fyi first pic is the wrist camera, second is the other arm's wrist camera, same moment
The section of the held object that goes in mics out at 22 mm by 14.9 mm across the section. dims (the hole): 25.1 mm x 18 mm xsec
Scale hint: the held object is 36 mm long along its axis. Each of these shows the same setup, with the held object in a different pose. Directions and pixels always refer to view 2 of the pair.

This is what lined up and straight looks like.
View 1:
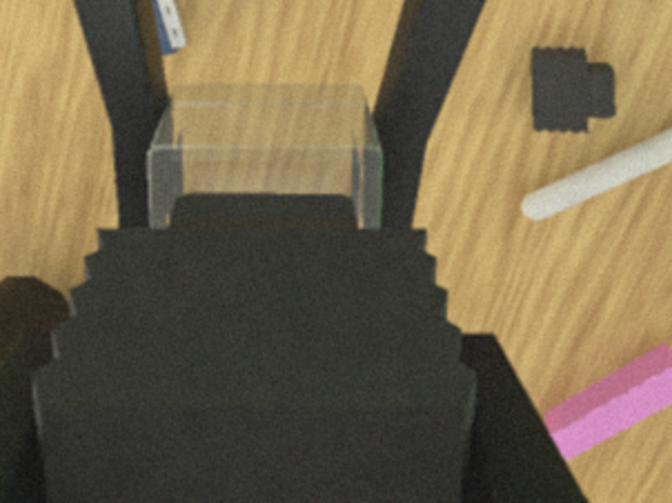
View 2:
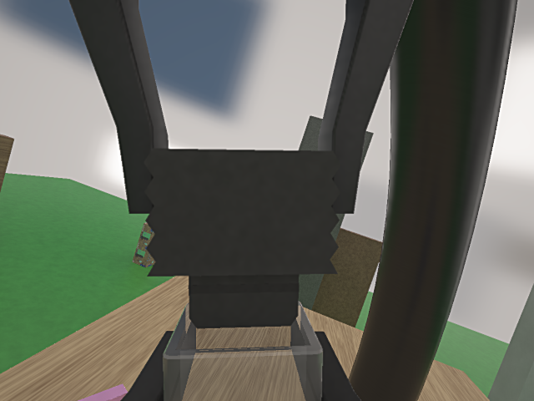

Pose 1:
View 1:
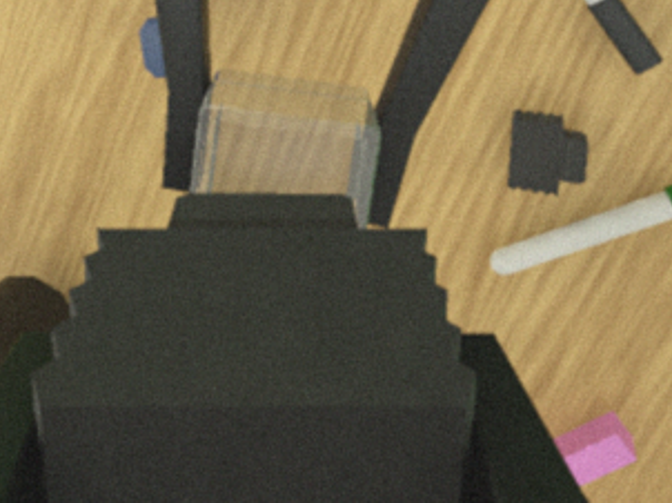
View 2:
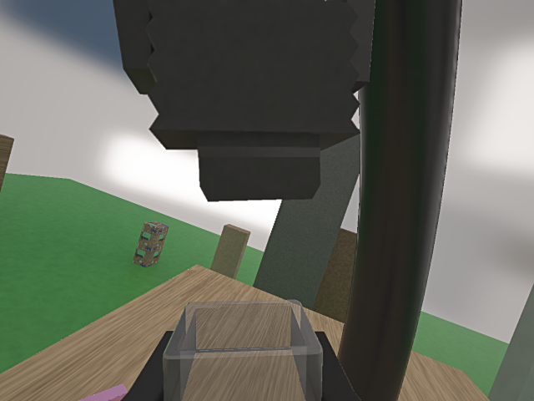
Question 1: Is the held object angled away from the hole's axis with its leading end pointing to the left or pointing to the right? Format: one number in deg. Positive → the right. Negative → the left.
2

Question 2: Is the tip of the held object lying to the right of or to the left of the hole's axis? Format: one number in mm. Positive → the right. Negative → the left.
2.4

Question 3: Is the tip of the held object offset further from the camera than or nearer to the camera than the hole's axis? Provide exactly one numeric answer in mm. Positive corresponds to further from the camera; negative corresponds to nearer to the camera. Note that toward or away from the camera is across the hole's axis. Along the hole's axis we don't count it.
-5.0

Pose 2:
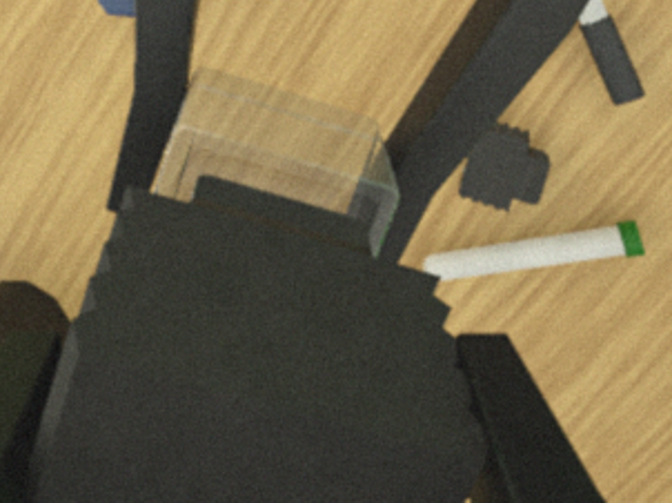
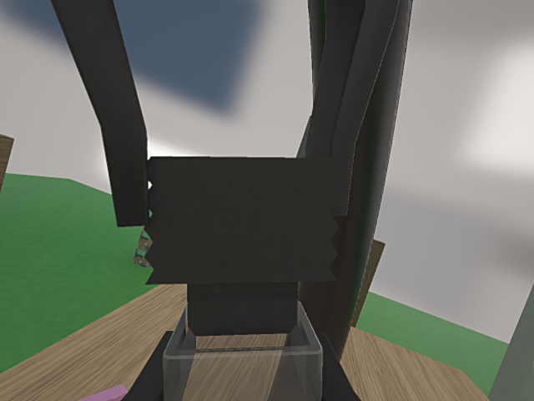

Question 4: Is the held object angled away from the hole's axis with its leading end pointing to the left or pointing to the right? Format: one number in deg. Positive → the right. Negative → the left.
0

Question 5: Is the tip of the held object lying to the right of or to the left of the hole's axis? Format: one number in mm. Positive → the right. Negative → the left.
-0.2

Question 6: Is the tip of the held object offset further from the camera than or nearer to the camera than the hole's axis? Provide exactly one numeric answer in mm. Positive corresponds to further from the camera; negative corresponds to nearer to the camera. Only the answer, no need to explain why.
-0.4

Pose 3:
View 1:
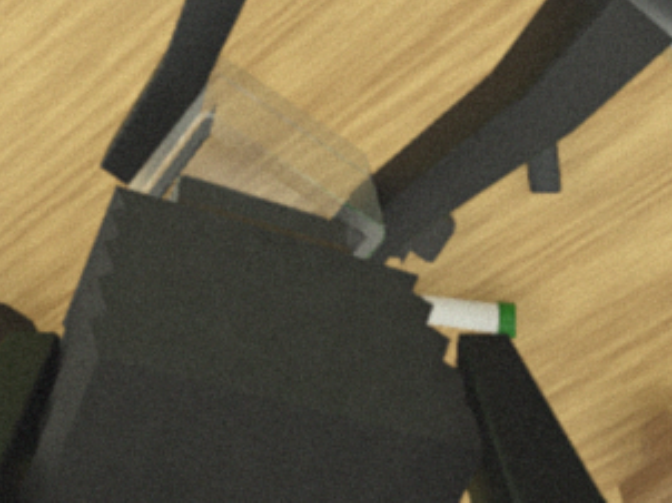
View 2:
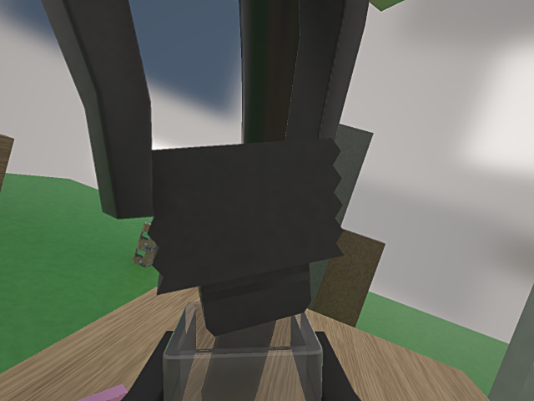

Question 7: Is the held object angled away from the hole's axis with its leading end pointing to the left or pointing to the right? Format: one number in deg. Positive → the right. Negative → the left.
5

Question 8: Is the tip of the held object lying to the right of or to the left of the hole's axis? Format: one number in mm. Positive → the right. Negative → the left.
1.9

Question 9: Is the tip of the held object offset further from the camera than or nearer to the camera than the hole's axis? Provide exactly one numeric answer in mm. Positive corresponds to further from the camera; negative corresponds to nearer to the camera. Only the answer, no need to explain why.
-1.0

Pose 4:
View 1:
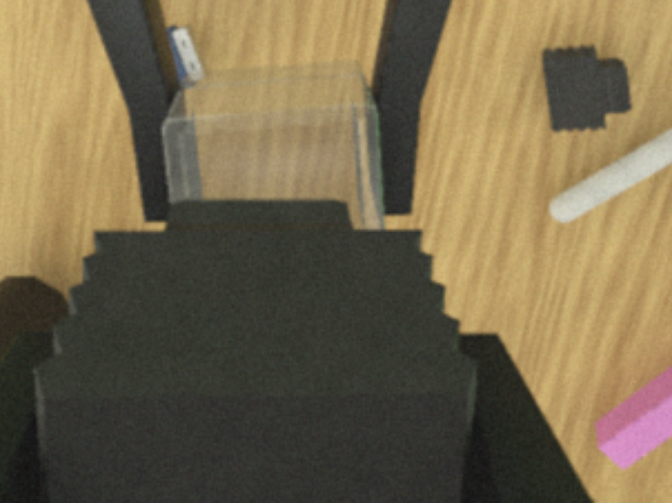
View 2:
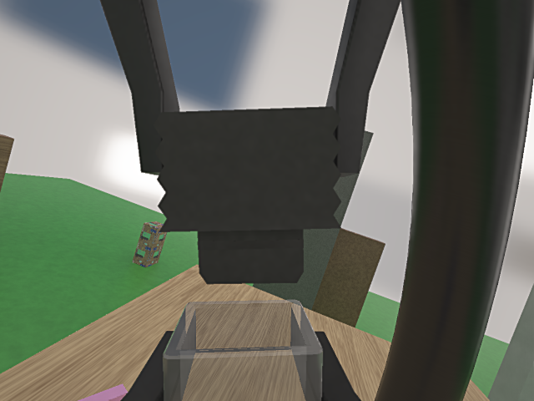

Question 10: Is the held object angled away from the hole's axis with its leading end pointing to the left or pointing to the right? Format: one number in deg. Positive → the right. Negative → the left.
2

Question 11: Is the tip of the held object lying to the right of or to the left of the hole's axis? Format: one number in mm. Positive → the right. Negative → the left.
2.1

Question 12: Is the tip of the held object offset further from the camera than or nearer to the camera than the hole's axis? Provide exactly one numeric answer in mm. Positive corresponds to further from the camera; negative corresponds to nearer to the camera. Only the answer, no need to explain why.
2.6
